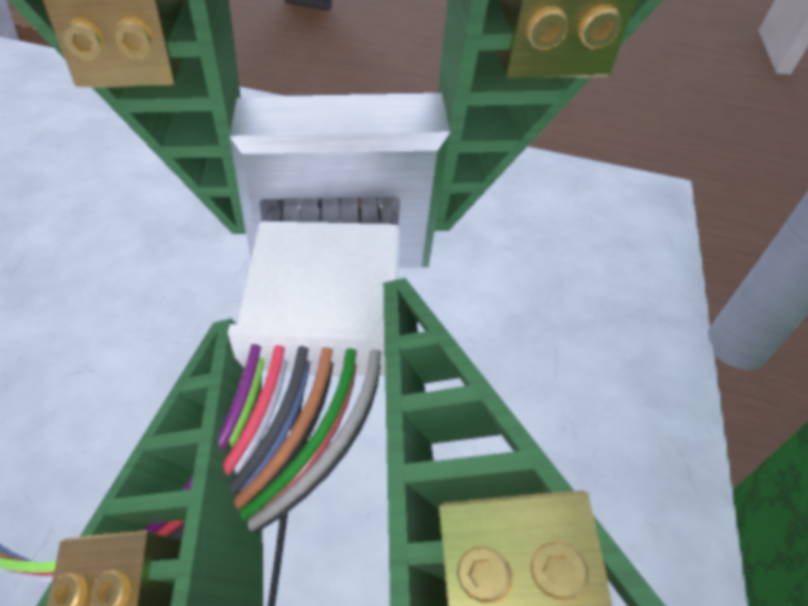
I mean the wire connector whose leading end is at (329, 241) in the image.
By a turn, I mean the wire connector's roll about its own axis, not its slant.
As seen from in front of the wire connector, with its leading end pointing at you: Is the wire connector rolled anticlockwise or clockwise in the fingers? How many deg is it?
20° anticlockwise
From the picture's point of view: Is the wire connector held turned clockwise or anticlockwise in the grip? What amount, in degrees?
20° clockwise
